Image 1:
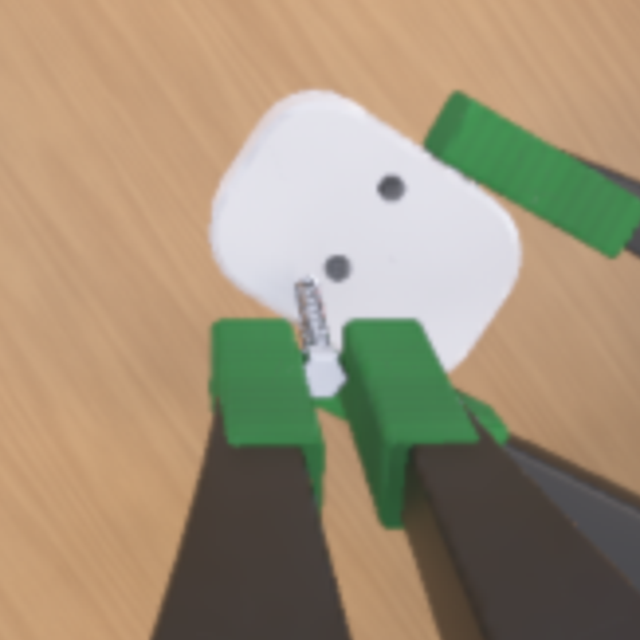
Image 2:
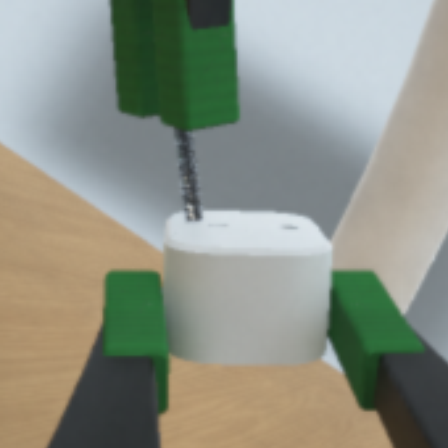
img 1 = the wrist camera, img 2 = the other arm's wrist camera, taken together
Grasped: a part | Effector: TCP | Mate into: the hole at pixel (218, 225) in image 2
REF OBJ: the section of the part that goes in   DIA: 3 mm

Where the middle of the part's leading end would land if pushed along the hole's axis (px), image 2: (194, 222)
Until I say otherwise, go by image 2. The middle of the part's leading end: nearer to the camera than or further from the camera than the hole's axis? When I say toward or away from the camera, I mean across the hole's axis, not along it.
Further
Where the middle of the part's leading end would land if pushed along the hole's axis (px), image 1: (306, 286)
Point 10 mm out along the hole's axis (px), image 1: (344, 286)
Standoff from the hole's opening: 0.4 mm
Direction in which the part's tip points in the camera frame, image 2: [0.12, 0.93, 0.34]
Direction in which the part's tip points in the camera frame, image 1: [-0.07, -0.42, 0.91]
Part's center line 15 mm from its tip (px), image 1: (316, 345)
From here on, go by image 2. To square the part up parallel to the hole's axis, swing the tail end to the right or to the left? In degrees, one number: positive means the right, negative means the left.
+8.6
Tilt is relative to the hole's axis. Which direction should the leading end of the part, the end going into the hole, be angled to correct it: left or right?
left
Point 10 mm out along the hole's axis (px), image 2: (220, 160)
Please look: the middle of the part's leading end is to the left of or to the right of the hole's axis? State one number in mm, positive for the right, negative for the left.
-3.7
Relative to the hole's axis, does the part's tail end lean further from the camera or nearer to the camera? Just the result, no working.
Nearer
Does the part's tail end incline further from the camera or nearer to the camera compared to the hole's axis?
Nearer
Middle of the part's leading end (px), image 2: (194, 220)
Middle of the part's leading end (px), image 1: (307, 287)
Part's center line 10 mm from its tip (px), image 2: (186, 158)
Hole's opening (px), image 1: (338, 268)
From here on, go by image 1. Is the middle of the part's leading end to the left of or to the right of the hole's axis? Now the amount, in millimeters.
Left, 3.5 mm
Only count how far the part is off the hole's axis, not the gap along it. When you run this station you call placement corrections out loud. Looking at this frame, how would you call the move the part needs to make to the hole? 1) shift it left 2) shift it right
2
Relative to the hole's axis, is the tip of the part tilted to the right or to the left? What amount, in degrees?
Left, 1.6°
